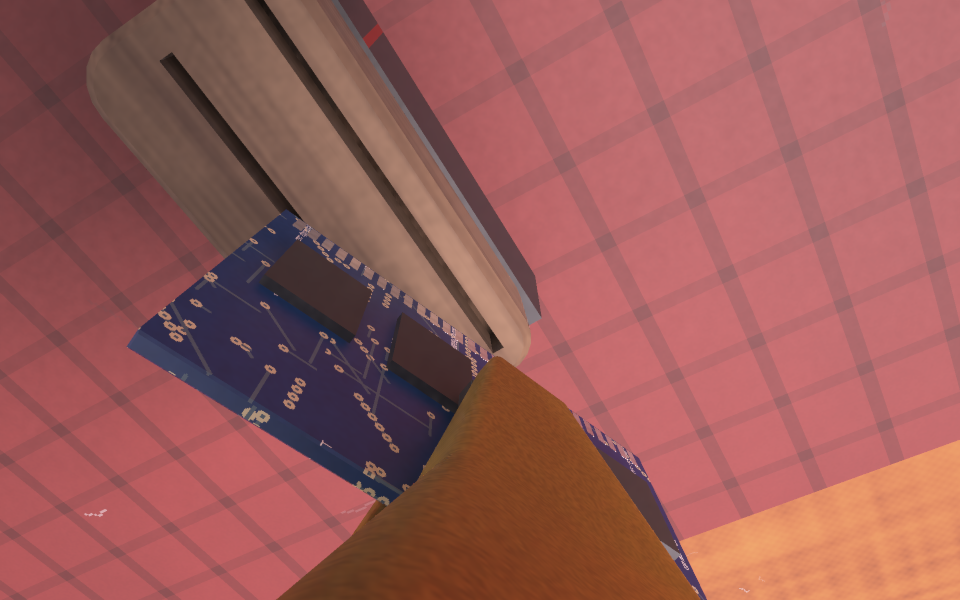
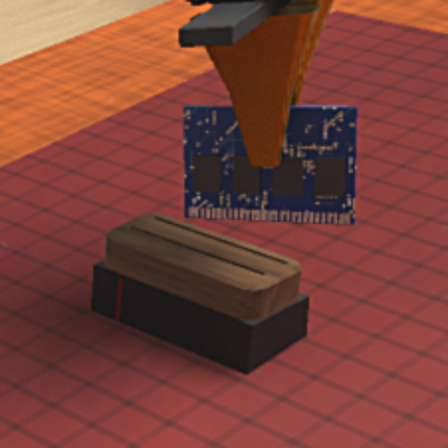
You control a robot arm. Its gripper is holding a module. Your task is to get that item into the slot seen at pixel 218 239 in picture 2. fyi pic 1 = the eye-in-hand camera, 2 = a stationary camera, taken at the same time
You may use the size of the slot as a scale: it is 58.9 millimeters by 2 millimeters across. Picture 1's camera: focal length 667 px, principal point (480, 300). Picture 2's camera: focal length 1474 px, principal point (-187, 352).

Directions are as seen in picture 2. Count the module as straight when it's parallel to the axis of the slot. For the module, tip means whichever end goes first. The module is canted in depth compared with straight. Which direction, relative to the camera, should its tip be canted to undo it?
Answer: Away from the camera
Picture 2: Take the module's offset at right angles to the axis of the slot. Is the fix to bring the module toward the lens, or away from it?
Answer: Away from the lens, 10.7 mm.
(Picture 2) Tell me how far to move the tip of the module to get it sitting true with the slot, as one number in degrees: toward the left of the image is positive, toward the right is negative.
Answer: 5°
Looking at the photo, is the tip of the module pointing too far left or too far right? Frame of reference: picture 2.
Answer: It's pointing too far right.
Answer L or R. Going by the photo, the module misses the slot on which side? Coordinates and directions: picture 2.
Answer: R
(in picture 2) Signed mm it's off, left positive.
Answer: -16.2 mm
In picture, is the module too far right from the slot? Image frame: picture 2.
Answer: Yes
